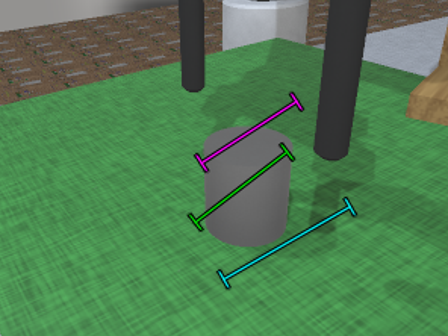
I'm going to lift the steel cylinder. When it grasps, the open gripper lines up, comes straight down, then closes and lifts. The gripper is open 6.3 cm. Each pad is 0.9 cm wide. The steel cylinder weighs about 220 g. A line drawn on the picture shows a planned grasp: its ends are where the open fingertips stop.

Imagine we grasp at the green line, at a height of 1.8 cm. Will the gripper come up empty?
No
